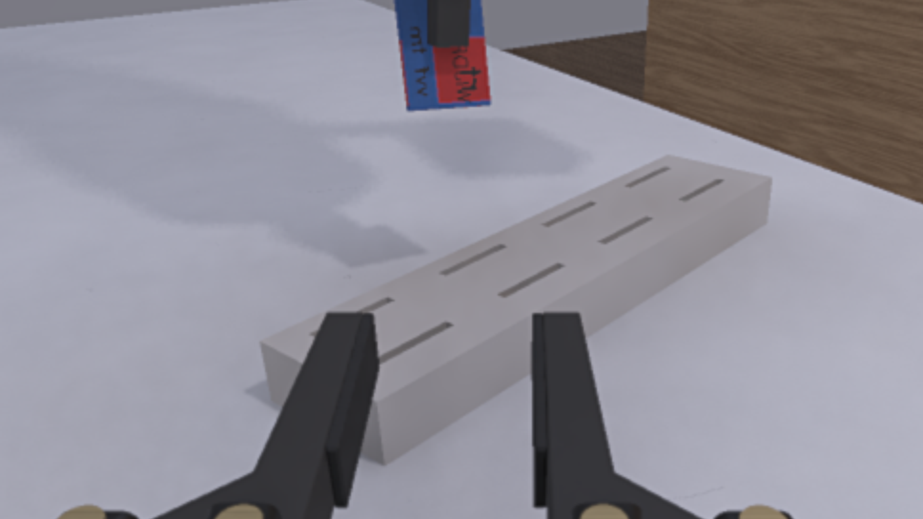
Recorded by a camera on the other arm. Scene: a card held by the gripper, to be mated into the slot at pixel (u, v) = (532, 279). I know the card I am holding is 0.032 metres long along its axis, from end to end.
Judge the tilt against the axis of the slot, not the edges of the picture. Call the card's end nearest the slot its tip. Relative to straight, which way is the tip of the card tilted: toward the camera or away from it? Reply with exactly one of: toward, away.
toward

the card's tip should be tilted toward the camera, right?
no

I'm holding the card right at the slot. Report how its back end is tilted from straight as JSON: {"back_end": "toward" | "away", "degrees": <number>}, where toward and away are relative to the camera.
{"back_end": "away", "degrees": 17}

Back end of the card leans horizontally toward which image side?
Left

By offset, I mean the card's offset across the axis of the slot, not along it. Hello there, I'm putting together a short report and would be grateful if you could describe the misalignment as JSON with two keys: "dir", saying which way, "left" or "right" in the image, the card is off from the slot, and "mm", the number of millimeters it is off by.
{"dir": "left", "mm": 20}

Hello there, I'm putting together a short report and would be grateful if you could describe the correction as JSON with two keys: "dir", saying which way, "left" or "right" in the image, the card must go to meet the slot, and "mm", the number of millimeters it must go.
{"dir": "right", "mm": 20}

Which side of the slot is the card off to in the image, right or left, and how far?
Left, 20 mm

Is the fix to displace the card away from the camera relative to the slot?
No

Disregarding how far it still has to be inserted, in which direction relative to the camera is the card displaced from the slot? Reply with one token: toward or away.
away

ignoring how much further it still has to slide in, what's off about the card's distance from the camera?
it's too far
